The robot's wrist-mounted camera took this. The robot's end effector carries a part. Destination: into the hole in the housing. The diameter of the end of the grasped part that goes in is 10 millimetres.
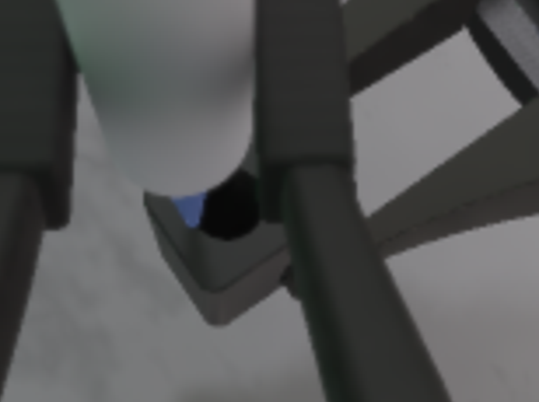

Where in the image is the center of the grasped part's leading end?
(192, 221)
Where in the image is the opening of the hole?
(227, 202)
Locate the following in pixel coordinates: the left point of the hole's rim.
(189, 202)
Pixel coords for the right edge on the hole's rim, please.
(265, 203)
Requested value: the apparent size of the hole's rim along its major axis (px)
76 px
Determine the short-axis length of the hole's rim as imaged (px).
74 px
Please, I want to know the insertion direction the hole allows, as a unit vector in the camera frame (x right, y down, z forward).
[-0.02, 0.31, 0.95]
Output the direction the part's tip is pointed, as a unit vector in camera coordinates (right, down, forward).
[-0.01, 0.36, 0.93]
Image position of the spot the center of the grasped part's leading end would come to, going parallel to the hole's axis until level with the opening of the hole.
(192, 223)
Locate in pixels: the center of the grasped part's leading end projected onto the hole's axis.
(227, 200)
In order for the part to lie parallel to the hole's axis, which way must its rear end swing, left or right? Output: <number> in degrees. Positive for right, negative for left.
0
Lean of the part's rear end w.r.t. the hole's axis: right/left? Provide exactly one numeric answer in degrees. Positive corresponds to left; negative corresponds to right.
0
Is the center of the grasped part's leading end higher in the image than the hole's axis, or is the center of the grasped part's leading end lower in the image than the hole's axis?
lower
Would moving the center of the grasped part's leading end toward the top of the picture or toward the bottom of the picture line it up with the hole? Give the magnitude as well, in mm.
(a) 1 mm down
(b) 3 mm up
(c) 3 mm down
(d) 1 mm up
b
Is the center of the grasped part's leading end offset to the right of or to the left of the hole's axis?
left
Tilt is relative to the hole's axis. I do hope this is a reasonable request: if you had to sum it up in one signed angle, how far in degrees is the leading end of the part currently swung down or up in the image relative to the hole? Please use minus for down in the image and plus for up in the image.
-3°
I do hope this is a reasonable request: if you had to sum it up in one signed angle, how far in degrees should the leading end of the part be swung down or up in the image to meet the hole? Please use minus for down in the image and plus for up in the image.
+3°
